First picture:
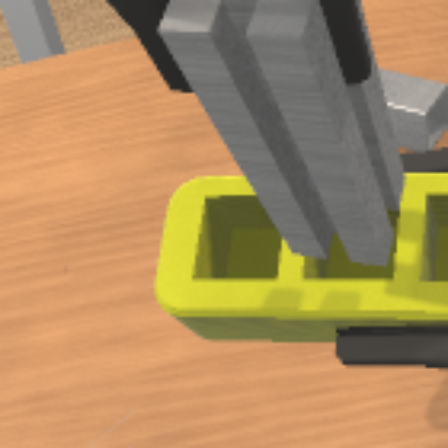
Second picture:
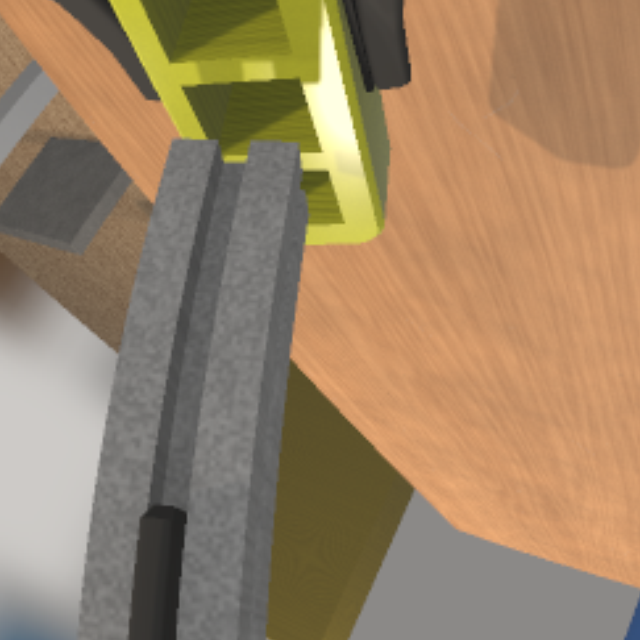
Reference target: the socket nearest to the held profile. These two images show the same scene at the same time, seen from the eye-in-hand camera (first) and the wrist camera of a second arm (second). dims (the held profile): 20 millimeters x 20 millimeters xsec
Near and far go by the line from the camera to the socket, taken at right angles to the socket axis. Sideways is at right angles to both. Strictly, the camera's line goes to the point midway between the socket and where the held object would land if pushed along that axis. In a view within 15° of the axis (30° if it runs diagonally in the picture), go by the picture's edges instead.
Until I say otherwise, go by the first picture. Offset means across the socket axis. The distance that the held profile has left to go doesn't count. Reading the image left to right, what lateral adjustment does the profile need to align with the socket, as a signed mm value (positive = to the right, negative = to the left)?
-2 mm
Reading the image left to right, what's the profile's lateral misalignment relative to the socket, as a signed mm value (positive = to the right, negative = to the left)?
+2 mm
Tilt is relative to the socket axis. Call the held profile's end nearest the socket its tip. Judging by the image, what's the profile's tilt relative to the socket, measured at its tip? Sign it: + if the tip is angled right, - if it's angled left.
-3°
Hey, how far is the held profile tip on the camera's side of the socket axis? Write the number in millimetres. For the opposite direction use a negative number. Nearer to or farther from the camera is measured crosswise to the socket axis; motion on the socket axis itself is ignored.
3
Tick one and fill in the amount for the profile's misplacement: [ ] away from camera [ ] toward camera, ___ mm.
Toward camera, 3 mm
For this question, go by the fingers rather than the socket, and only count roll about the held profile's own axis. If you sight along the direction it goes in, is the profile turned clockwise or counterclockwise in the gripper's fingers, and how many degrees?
Clockwise, 8 degrees
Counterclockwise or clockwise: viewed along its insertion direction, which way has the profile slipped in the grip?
It has slipped clockwise in the grip.
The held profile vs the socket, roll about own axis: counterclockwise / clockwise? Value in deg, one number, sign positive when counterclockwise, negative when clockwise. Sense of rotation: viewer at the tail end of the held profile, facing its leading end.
-7
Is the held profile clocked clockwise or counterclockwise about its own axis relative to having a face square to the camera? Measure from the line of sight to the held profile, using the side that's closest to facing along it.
Clockwise
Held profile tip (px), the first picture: x=349, y=215
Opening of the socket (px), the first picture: x=351, y=236
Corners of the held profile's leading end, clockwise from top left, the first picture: x=315, y=167, x=405, y=178, x=386, y=266, x=293, y=254
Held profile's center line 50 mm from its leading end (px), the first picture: x=296, y=88
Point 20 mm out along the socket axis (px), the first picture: x=330, y=198
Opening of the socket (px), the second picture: x=254, y=120
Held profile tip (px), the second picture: x=243, y=178
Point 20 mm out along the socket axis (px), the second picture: x=235, y=217
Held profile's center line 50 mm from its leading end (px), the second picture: x=192, y=485
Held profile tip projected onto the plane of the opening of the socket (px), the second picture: x=257, y=109
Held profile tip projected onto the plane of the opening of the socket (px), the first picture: x=364, y=241
